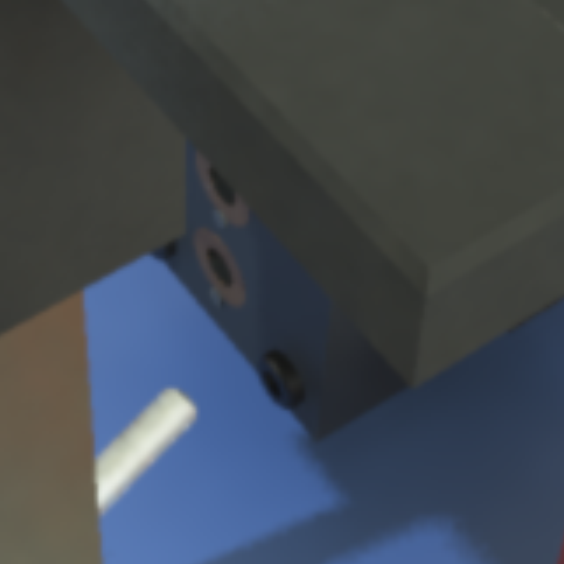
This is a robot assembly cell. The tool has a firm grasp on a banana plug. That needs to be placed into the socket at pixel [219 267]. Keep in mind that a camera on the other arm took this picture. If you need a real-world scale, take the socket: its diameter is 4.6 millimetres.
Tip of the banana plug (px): [184, 400]
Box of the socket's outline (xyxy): [207, 247, 232, 286]
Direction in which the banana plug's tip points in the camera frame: [0.66, -0.59, 0.47]

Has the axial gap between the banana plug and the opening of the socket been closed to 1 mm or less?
No
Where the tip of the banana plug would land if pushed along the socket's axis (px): [322, 319]
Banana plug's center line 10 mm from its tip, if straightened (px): [93, 453]

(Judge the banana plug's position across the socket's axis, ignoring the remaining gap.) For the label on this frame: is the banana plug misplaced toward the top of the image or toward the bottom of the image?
Bottom

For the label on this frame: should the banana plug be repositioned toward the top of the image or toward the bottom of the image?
Top

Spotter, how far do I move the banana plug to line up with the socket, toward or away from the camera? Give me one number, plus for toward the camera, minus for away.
-17.0 mm

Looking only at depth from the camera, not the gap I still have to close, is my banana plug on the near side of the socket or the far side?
It's on the near side.

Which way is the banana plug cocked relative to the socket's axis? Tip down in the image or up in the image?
Up

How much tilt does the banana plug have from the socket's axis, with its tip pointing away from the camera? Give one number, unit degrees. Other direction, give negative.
+3
